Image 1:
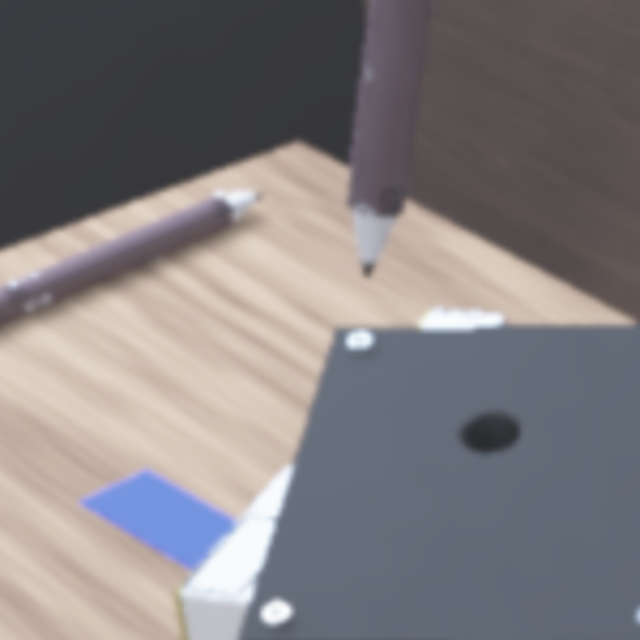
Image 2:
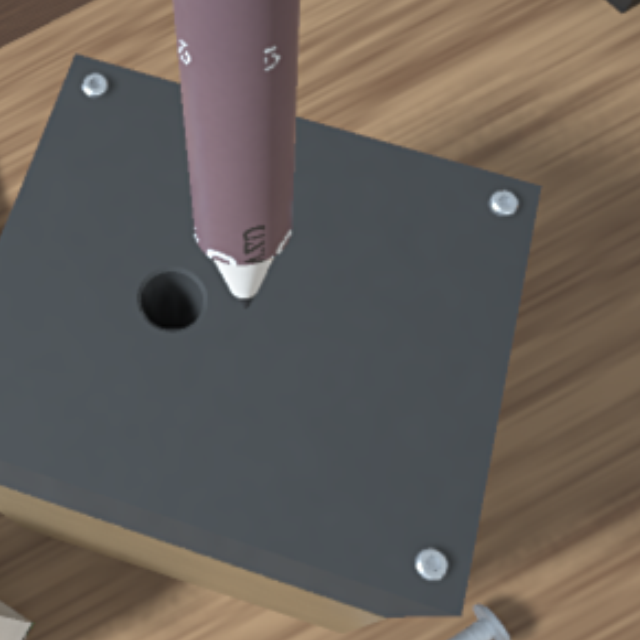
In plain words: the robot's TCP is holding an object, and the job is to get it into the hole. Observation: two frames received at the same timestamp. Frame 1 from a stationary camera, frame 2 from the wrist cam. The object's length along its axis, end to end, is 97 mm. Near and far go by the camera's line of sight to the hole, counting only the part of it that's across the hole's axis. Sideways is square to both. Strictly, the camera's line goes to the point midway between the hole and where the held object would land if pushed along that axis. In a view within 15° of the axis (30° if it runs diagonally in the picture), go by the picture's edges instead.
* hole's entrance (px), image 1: (491, 432)
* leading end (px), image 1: (366, 277)
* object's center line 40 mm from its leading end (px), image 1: (397, 33)
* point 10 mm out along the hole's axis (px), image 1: (482, 384)
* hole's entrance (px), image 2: (172, 299)
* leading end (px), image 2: (245, 305)
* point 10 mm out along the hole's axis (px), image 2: (178, 274)
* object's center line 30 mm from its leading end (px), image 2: (238, 74)
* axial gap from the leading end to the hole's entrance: 37.8 mm
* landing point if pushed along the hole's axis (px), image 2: (200, 394)
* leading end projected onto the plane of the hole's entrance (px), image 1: (403, 465)
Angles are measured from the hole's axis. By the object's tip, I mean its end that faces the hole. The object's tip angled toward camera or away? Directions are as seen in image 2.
toward
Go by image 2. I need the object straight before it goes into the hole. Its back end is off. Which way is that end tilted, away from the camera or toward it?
Away from the camera.
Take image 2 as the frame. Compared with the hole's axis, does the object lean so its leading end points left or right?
right
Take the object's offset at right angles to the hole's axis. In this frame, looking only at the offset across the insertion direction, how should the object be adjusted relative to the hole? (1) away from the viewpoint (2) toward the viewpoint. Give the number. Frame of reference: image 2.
1
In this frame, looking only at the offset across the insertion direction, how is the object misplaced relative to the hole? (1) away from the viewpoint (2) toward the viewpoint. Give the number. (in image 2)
2
